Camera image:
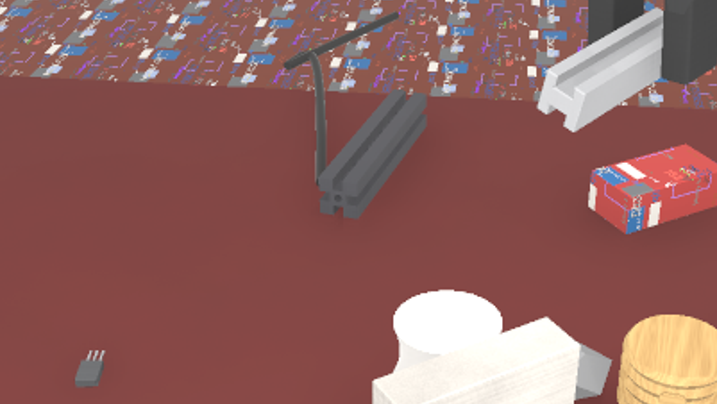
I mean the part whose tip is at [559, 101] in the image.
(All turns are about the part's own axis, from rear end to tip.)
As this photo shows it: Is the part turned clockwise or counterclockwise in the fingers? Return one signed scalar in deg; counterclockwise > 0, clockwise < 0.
-18
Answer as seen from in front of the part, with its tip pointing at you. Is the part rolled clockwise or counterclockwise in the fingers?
Clockwise
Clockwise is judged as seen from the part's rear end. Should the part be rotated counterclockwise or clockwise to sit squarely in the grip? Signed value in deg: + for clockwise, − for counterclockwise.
18
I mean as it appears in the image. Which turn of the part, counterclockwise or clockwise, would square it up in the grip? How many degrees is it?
Counterclockwise, 18°
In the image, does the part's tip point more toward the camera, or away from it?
Toward
